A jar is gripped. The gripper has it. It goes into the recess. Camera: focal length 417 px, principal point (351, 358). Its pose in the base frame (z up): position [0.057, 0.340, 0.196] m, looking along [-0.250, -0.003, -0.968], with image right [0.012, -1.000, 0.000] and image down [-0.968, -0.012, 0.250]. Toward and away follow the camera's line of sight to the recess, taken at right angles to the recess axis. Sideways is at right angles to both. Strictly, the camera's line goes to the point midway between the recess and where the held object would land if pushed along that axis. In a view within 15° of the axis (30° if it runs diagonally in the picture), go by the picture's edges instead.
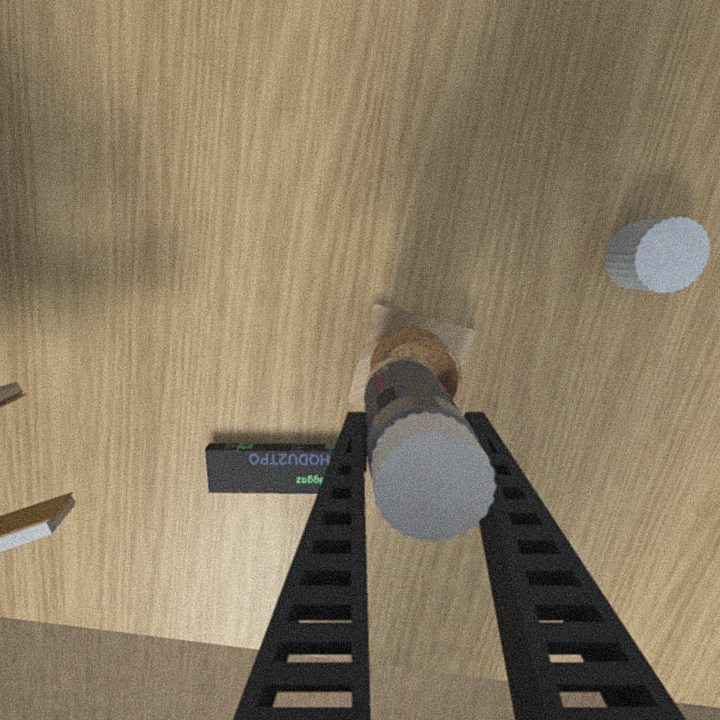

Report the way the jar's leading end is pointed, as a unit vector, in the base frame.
[-0.02, -0.01, -1.00]
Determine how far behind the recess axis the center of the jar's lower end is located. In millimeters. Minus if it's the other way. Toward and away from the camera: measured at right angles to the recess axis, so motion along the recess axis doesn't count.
-3.5
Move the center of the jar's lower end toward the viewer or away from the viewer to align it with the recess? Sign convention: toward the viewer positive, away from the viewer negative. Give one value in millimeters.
-3.5
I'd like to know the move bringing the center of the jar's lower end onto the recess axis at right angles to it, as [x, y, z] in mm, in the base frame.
[0.1, -8.6, 0.0]
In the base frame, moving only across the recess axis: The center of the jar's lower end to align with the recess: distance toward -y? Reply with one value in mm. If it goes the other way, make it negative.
8.6
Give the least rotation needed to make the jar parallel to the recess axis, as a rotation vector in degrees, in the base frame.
[1, -1, 0]
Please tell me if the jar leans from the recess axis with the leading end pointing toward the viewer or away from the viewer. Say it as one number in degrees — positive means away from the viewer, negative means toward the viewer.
1
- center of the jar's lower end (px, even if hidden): (400, 390)
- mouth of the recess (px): (417, 381)
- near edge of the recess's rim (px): (401, 344)
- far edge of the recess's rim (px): (432, 416)
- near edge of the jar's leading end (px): (388, 362)
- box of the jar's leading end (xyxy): [369, 359, 432, 420]
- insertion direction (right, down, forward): [0.00, -0.25, 0.97]
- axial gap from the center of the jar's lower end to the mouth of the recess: 12.3 mm
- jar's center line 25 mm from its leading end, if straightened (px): (409, 414)
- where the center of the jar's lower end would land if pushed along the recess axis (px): (397, 381)
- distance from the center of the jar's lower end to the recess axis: 8.6 mm
